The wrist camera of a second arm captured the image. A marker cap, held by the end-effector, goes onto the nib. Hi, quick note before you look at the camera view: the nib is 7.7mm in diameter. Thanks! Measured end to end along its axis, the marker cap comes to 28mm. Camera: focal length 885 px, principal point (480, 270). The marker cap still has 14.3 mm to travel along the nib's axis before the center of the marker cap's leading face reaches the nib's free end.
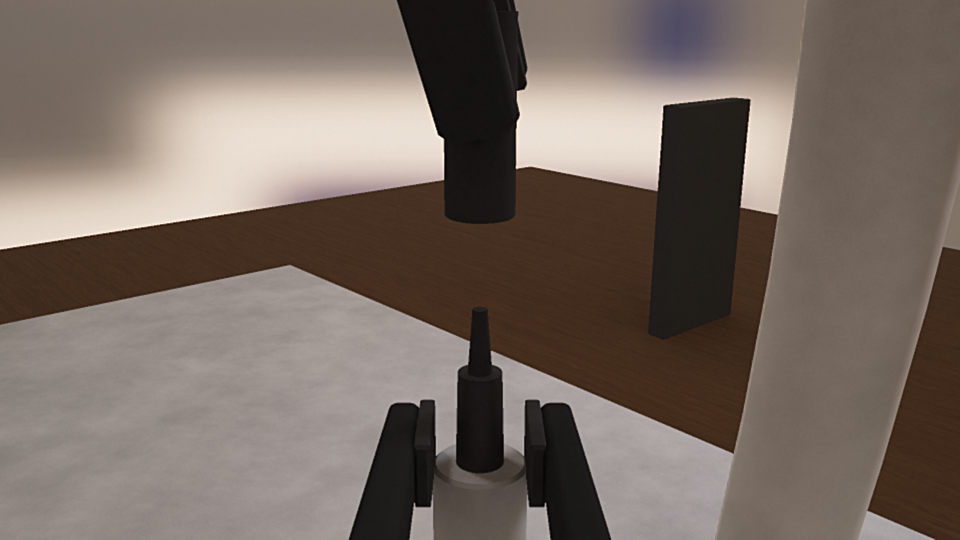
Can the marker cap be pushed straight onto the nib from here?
Yes. It's lined up and straight, so slide it straight on.
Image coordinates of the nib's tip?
(480, 309)
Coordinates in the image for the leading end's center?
(480, 215)
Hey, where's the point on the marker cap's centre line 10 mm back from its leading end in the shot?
(480, 147)
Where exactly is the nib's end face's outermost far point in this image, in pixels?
(480, 306)
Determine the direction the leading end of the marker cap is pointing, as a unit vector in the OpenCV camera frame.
[0.00, 0.96, 0.29]
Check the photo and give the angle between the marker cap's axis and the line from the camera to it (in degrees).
76.6
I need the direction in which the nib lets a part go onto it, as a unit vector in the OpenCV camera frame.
[0.00, 0.96, 0.29]
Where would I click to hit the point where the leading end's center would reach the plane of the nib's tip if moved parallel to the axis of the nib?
(480, 309)
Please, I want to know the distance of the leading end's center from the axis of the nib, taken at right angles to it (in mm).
0.0
